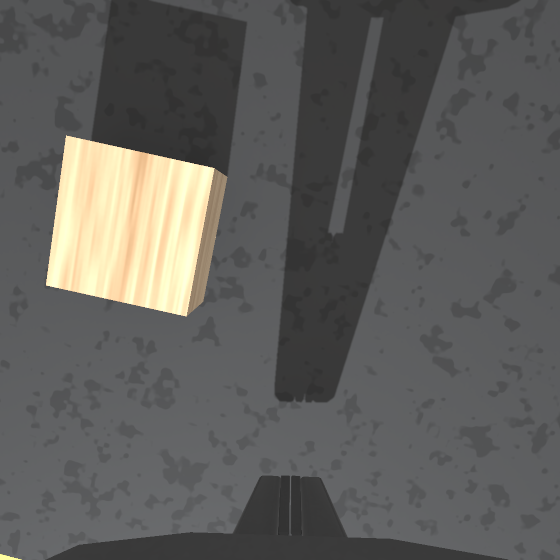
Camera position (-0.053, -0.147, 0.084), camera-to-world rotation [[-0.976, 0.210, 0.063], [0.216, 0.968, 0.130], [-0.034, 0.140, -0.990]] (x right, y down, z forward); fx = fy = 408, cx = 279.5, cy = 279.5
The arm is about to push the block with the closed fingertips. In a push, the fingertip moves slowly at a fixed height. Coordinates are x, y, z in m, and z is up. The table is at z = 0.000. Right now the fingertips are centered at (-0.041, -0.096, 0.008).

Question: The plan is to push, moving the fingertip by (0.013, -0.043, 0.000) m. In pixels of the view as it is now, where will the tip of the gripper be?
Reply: (178, 292)

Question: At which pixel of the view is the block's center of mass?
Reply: (142, 227)

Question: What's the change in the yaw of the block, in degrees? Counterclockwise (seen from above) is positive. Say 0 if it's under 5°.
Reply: 0

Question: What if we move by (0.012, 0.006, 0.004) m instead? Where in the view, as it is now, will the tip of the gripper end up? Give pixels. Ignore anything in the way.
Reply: (235, 539)
